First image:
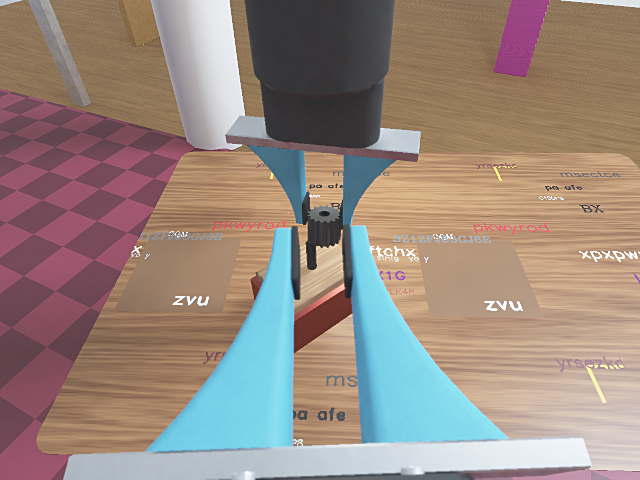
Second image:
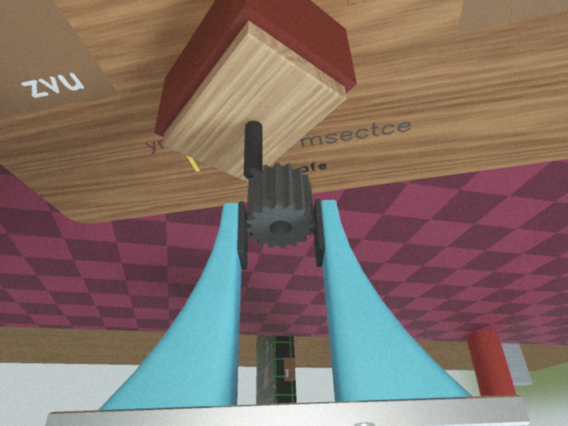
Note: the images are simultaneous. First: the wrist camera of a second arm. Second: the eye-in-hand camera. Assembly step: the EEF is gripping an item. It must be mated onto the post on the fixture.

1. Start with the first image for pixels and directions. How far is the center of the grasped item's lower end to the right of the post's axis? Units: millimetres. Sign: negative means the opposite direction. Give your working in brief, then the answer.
Leading end at (324, 238), post at (310, 241)
Gap along the axis ≈ 4.1 mm
Pushed straight on, it lands at (324, 243)
Its miss has a component of 13.4 px to the right
Scale that way ≈ 1.47 px/mm
Offset = 13.4 / 1.47 = 9.1 mm
=> +9.1
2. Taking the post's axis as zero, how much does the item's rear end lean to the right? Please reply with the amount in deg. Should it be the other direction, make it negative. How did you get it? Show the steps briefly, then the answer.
Leading end at (324, 238)
10 mm back along its center line: (324, 225)
If it were straight, that would be at (323, 227)
The difference has a component of 0.5 px to the right
At about 1.52 px/mm, that's 0.5 / 1.52 = 0.3 mm
Its rear end leans asin(0.3 / 10) = 2° that way, so its leading end points to the left
=> +2
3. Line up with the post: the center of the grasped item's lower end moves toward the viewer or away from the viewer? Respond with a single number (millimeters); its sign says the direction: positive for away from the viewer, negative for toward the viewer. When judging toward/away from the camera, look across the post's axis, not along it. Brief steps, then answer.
The first image: leading end at (324, 238), post at (310, 241)
The second image: leading end at (279, 186), post at (253, 177)
Let g be the gap along the axis, d the offset away from the first image's camera, and s the offset to the right in the first image
s ≈ 9.1 mm
In the first image it looks 1.3 mm out along the axis: 0.73 g + 0.68 d - 0.01 s = 1.3
In the second image it looks 2.8 mm out along the axis: 0.79 g - 0.58 d - 0.2 s = 2.8
Solving: g = 4.1 mm, d = -2.4 mm
=> +2.4
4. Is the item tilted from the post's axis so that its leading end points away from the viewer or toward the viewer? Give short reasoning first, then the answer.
If it were straight, the item would be seen about 47° from end-on
It's seen about 56° from end-on
Its rear end leans 56 - 47 = 9° away from the viewer, so its leading end points toward the viewer
=> toward
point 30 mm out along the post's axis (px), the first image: (308, 206)
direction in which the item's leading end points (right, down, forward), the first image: [-0.01, 0.83, 0.55]
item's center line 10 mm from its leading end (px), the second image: (279, 206)
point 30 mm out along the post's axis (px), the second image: (252, 252)
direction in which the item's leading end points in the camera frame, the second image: [-0.02, -0.74, 0.67]
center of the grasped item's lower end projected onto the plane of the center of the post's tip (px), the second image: (279, 176)
